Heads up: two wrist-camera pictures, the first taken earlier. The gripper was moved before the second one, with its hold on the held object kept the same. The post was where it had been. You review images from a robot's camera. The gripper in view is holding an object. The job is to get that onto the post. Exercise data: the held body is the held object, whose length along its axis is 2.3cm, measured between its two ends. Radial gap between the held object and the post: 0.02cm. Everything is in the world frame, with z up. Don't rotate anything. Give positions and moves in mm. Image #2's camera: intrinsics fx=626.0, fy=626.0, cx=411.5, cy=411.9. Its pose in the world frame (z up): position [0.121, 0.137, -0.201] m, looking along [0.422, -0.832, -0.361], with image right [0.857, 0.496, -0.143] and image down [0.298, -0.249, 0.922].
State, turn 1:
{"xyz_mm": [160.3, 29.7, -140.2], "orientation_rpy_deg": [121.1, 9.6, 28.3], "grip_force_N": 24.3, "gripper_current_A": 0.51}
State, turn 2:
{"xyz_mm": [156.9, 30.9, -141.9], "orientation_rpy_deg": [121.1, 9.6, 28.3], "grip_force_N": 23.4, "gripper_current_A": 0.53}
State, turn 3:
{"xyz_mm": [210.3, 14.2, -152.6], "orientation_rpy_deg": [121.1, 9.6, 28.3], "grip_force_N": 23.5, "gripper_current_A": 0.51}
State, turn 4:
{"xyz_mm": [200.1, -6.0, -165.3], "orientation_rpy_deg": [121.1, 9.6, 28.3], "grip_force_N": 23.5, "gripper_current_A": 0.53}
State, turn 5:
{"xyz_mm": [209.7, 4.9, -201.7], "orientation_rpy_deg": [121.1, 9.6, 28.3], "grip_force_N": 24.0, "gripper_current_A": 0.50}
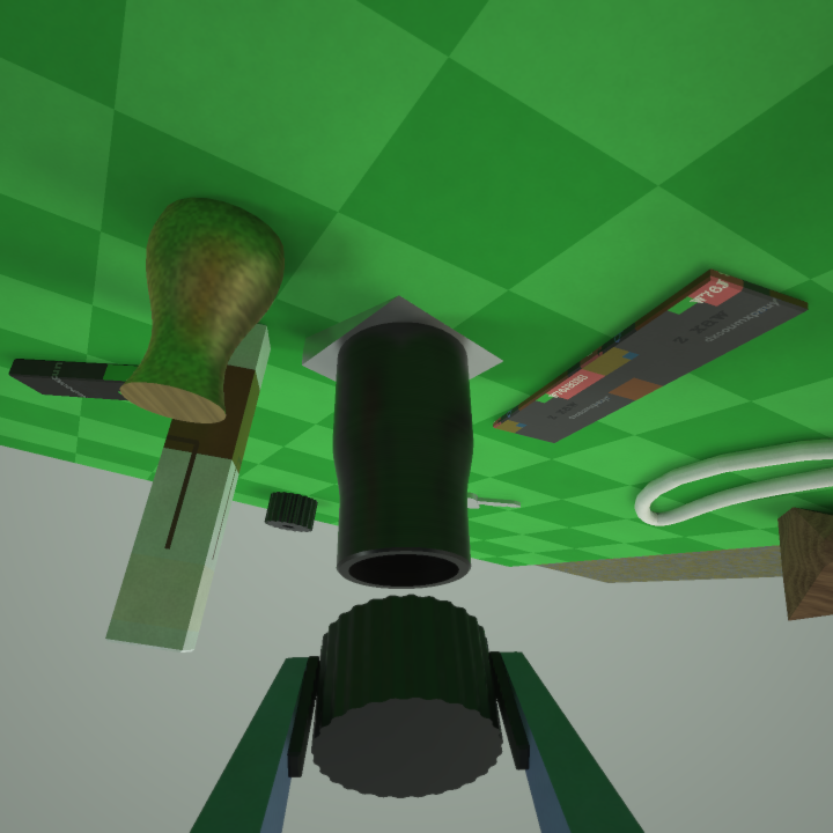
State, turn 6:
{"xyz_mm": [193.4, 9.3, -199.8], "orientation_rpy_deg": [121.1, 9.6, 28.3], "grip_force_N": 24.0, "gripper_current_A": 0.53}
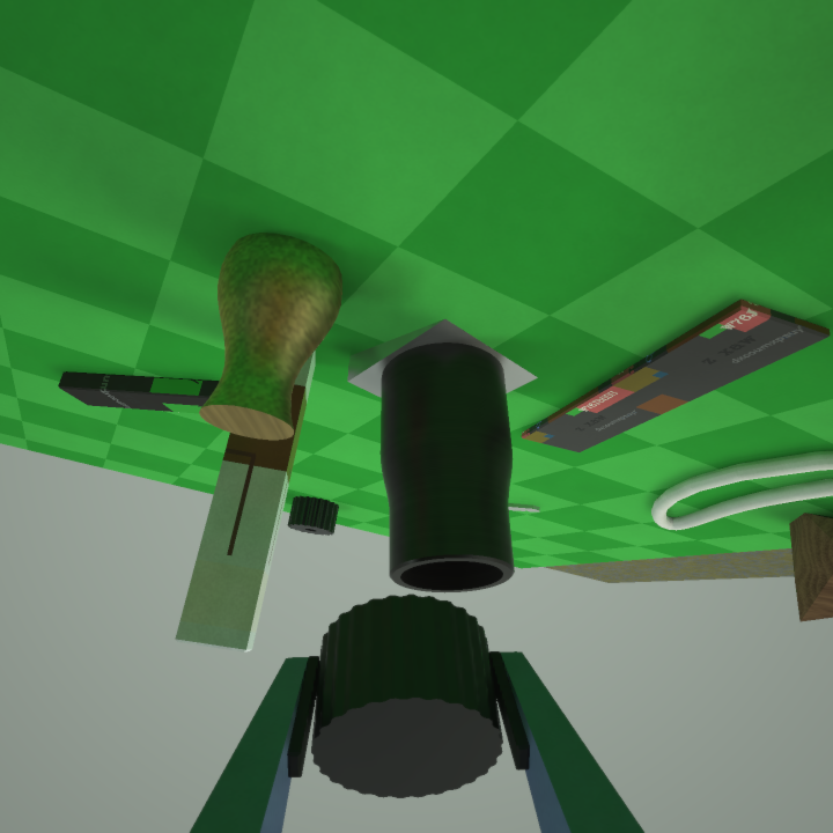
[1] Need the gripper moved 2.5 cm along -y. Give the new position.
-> [193.4, -15.7, -199.8]
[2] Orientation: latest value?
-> [121.1, 9.6, 28.3]
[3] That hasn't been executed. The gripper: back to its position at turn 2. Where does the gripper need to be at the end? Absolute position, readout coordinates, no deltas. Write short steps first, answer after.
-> Now at [193.4, 9.3, -199.8]
Move by [-36.5, 21.6, 57.9]
x: 193.4 - 36.5 = 156.9
y: 9.3 + 21.6 = 30.9
z: -199.8 + 57.9 = -141.9
Answer: [156.9, 30.9, -141.9]
